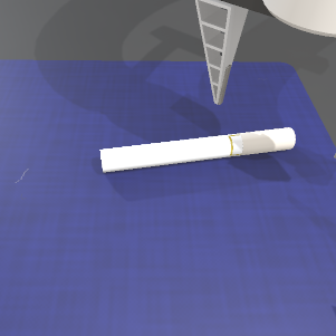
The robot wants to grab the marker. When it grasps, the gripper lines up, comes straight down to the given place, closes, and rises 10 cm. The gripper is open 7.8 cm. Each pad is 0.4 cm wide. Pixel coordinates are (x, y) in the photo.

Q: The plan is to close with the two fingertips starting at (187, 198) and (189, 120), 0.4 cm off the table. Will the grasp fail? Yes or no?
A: No
